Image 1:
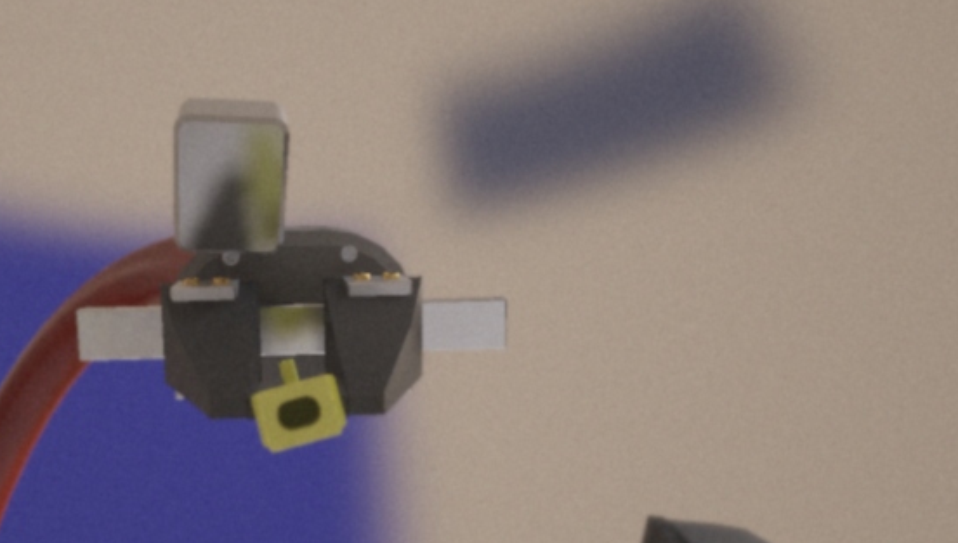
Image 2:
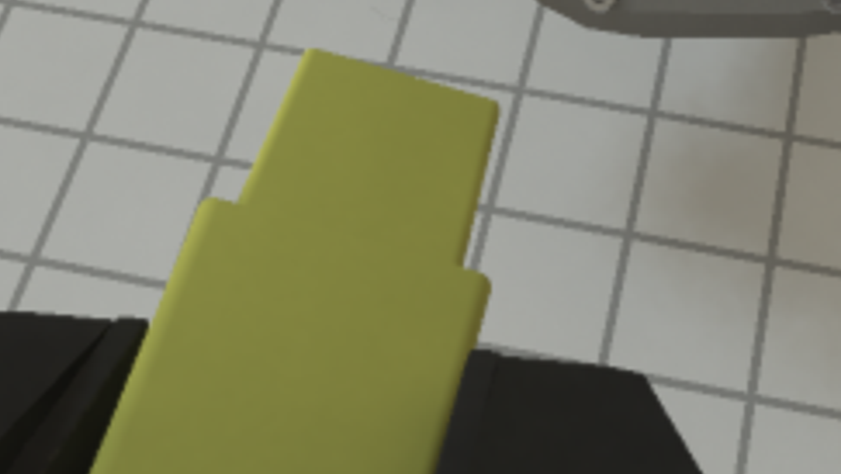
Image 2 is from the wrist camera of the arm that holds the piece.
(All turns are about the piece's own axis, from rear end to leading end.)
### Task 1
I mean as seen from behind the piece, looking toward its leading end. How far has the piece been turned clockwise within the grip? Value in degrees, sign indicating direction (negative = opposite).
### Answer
+13.6
